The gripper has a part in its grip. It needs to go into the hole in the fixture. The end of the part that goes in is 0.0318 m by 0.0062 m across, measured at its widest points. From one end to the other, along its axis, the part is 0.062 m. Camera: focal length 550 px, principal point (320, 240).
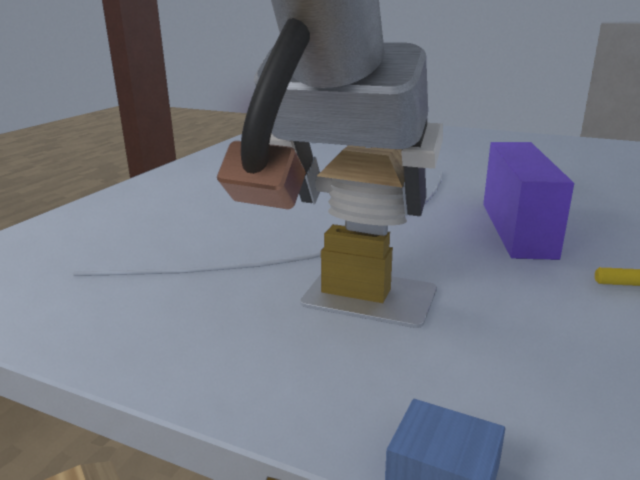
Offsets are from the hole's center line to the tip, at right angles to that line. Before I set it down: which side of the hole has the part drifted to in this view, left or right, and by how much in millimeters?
Right, 6.3 millimeters
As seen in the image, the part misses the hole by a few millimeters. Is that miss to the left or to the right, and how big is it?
To the right, 6.3 mm
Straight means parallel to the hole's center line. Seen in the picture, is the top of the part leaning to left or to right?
right
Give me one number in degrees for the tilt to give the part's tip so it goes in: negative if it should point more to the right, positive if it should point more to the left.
-2°
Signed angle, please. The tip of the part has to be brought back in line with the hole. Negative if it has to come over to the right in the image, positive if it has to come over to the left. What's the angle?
-2°
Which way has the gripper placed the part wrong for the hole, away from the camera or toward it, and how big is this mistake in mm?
Toward the camera, 3.0 mm.
